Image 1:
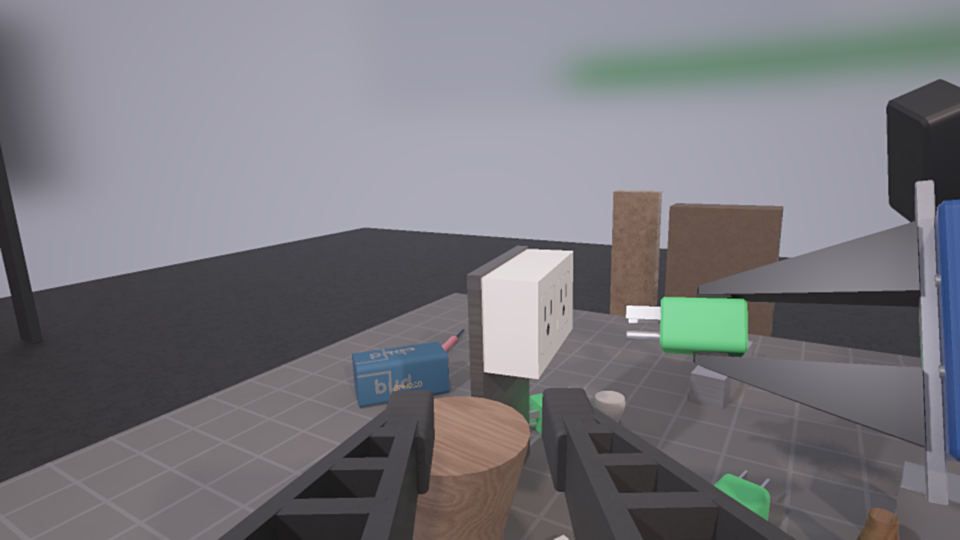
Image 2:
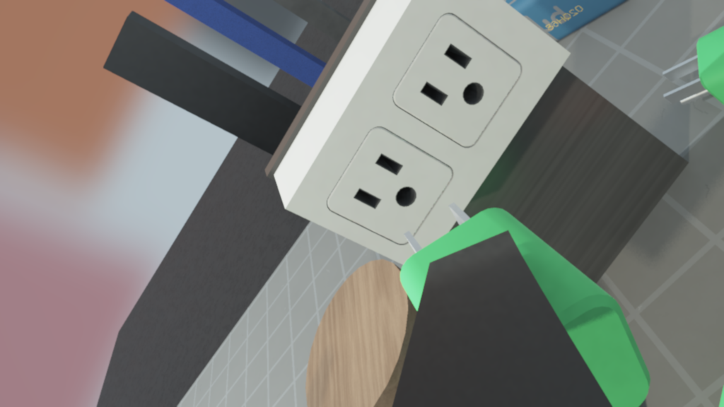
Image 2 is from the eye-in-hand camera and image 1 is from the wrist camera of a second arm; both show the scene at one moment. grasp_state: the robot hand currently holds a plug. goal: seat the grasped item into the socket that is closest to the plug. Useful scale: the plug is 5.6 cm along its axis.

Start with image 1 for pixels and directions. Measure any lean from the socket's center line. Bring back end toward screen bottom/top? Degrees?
Toward screen bottom, 2.8°
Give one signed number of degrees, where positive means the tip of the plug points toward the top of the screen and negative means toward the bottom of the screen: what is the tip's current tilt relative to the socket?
-2.8
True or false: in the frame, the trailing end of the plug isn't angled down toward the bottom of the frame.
True
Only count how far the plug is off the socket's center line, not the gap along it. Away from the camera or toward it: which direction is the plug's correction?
Toward the camera.
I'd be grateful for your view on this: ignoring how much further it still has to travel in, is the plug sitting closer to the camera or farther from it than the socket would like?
farther
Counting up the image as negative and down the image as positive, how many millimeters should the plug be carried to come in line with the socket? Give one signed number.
+1.2 mm
